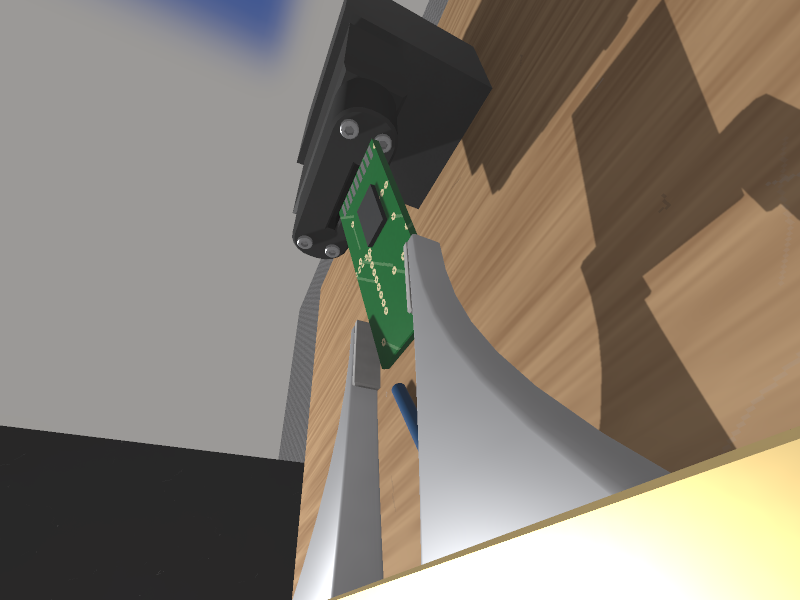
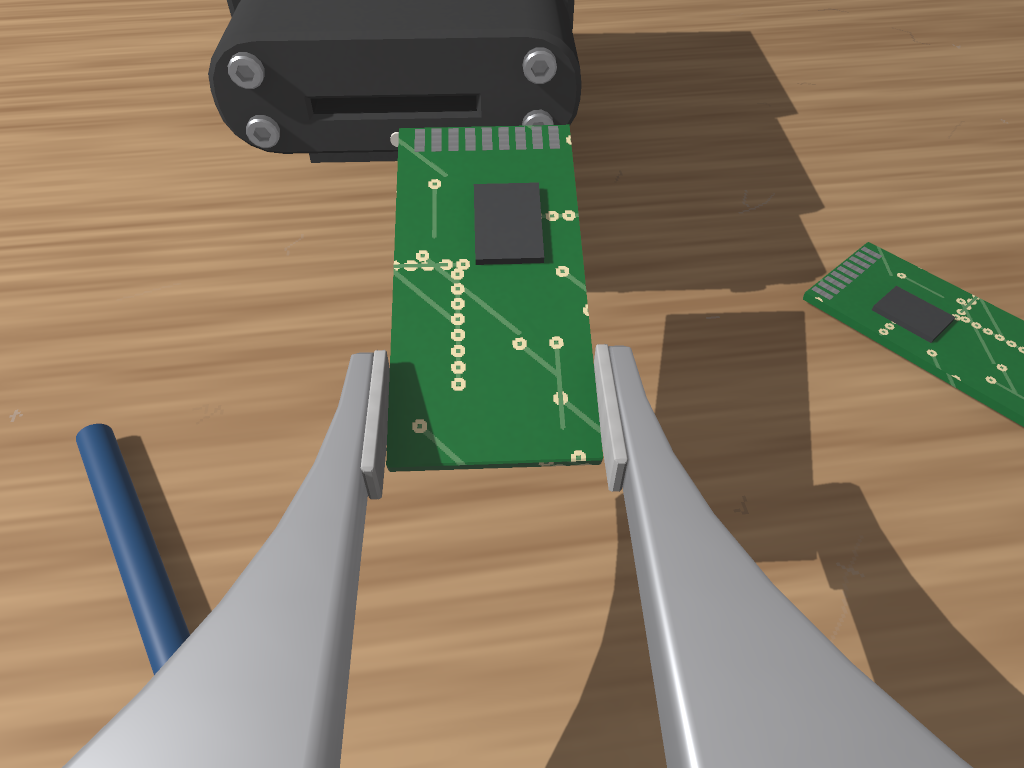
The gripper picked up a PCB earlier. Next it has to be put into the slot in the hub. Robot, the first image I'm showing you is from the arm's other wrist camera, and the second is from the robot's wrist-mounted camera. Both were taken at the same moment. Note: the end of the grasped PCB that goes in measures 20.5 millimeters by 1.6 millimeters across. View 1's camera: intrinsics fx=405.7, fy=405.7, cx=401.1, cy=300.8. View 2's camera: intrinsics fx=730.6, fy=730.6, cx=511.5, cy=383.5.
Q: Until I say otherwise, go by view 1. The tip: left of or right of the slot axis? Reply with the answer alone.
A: Right
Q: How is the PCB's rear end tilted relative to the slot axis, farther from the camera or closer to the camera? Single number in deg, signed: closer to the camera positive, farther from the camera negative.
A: -4
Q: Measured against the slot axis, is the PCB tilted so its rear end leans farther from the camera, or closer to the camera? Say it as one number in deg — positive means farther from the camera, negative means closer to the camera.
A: 4
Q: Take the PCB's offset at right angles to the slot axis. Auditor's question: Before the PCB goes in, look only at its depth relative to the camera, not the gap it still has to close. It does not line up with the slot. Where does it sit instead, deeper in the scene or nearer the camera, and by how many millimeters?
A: Nearer the camera, 11.1 mm
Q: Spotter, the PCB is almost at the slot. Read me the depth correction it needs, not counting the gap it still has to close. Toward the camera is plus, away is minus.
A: -11.1 mm
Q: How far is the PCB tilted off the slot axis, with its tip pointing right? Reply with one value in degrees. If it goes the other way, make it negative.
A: -14
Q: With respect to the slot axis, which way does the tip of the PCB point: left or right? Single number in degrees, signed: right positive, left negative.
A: -14
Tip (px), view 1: (357, 178)
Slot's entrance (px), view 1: (343, 200)
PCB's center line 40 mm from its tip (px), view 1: (405, 323)
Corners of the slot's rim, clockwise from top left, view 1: (354, 164), (362, 168), (334, 231), (327, 228)
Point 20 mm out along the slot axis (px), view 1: (339, 252)
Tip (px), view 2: (484, 130)
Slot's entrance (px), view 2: (394, 107)
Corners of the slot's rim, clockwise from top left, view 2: (309, 100), (476, 97), (476, 113), (313, 116)
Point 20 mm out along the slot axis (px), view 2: (381, 198)
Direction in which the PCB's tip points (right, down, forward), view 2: [-0.04, -0.90, 0.44]
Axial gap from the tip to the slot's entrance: 7.0 mm
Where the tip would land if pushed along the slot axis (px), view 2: (483, 101)
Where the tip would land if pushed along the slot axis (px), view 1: (358, 162)
